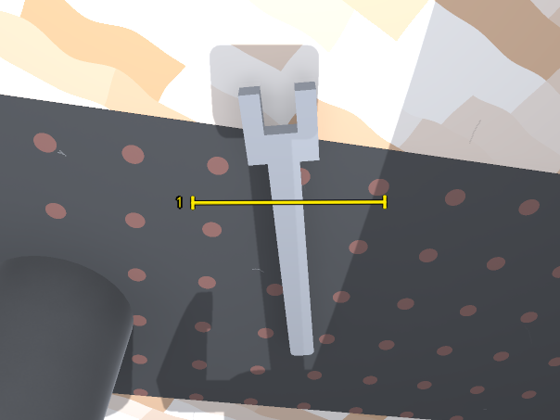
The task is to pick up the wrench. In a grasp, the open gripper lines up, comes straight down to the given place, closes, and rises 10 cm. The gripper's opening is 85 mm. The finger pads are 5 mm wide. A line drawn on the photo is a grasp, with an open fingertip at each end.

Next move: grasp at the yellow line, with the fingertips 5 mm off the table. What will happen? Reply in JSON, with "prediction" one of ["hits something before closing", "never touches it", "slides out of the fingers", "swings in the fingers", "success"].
{"prediction": "success"}
